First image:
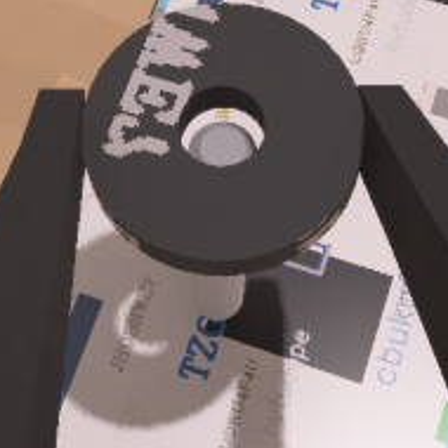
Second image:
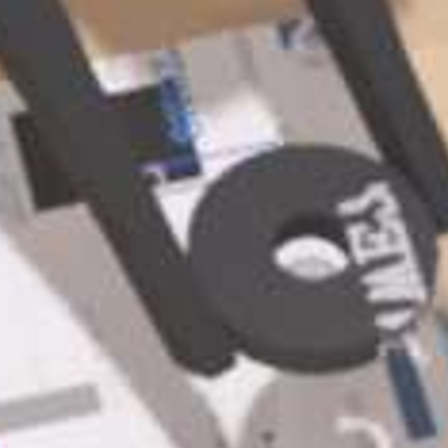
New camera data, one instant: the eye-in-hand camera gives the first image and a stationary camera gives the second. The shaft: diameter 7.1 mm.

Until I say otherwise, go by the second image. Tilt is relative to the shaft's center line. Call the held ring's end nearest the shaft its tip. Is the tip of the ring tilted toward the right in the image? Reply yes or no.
no
